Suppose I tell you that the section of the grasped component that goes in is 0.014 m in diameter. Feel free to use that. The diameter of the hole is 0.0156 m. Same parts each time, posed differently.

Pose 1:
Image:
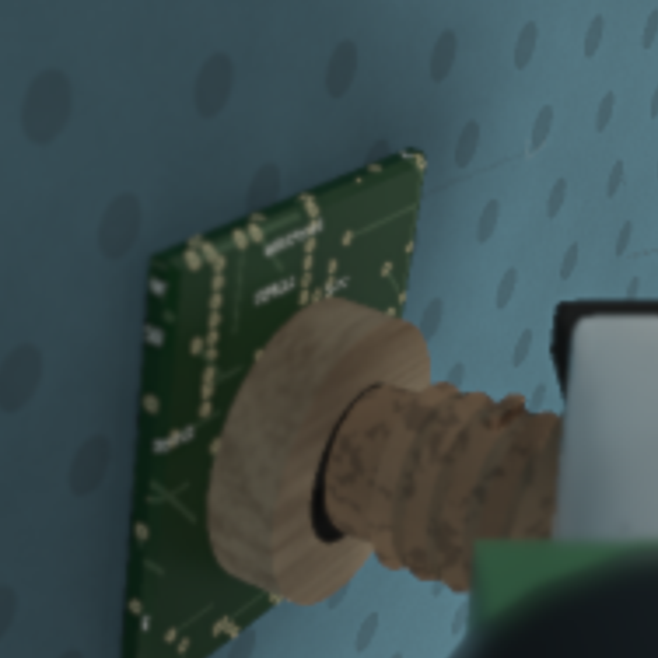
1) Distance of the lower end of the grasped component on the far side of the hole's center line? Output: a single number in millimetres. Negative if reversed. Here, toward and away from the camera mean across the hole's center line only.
-2.4
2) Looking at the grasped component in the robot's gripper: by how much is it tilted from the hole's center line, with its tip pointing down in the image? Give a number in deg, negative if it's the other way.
3.4
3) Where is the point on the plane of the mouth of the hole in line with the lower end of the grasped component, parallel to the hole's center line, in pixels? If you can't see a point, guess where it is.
x=349, y=452

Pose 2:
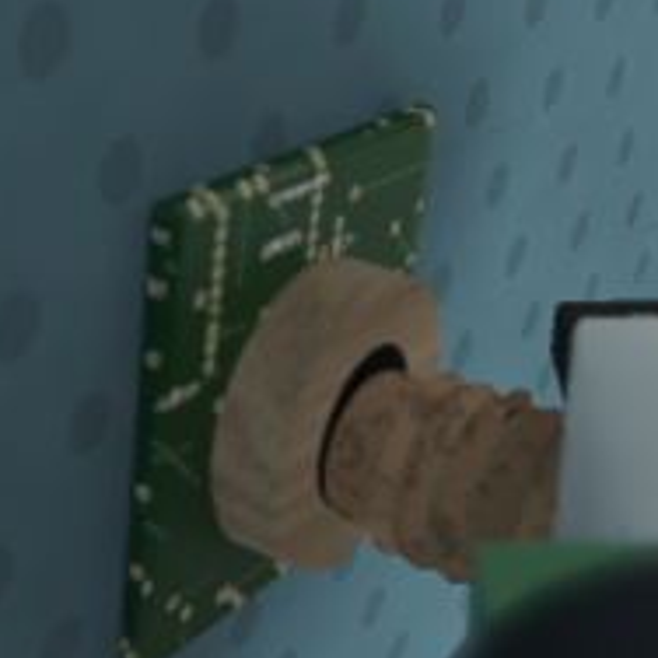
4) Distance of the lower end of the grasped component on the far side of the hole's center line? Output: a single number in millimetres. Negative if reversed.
0.9
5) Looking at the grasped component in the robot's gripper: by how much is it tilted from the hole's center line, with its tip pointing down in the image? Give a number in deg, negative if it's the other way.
0.4
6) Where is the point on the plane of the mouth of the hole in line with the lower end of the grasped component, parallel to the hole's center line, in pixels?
x=362, y=442

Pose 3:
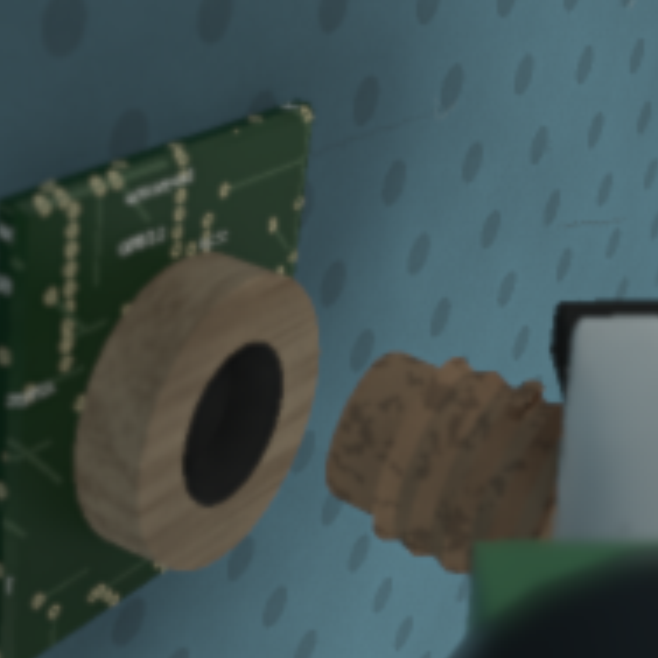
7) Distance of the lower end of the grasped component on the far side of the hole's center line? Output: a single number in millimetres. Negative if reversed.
3.5
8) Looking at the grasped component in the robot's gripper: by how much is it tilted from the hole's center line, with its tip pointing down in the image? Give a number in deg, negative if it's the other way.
-3.0
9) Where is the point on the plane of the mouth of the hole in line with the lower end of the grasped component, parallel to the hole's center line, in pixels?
x=269, y=386

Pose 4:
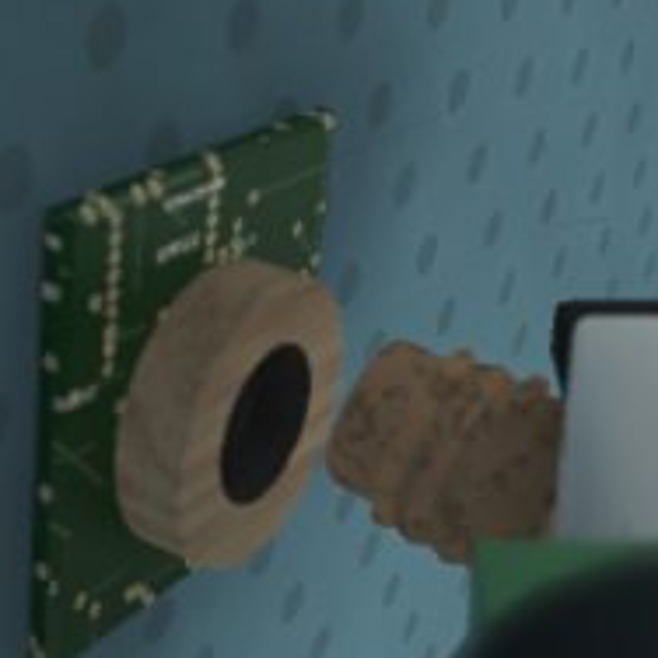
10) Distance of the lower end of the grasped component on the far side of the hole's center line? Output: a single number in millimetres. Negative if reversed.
-1.3
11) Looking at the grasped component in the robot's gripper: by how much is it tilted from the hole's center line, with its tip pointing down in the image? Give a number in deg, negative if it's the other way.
-7.0
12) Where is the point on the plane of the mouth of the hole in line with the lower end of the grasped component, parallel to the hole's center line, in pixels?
x=277, y=377

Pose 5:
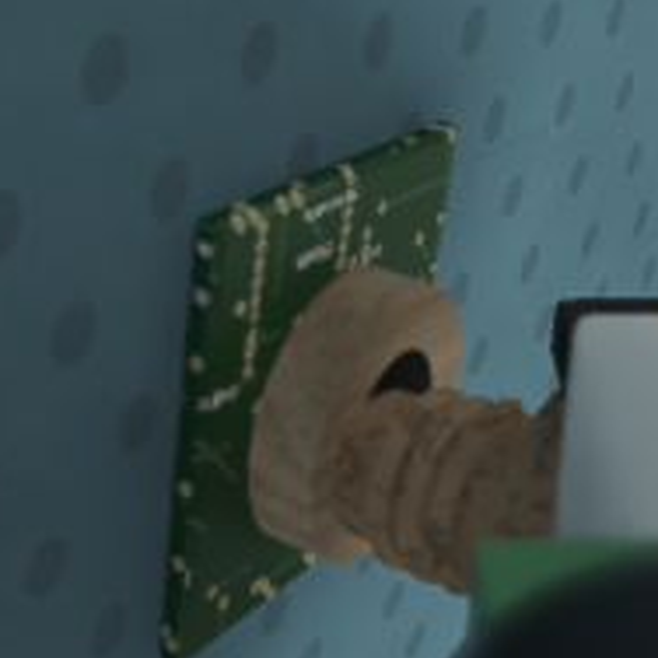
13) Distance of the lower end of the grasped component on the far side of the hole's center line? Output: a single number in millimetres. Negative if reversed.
-3.7
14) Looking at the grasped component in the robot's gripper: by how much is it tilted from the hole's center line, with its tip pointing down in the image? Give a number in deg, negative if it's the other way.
2.1
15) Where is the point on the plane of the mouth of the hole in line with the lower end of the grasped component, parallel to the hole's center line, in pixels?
x=362, y=456

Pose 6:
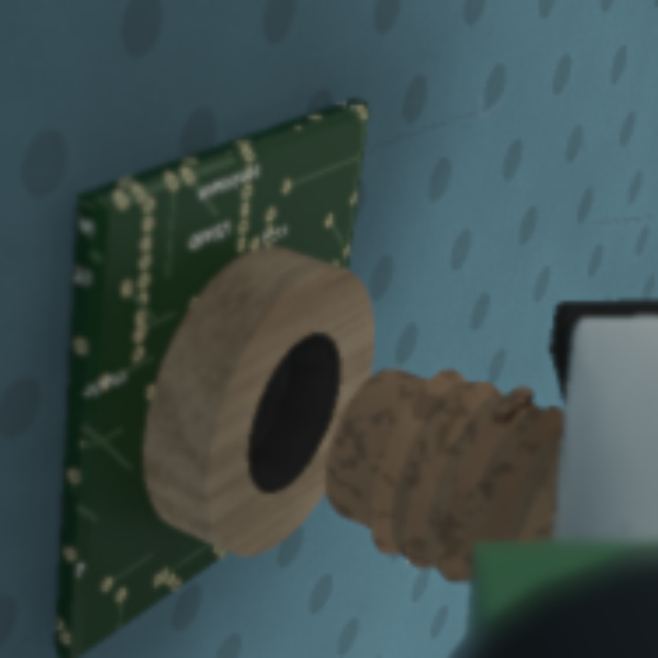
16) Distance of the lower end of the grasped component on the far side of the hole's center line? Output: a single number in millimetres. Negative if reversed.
0.0
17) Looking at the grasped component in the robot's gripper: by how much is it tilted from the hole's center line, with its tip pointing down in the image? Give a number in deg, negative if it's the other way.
0.0
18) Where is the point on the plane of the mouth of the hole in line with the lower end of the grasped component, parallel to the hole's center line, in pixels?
x=296, y=413
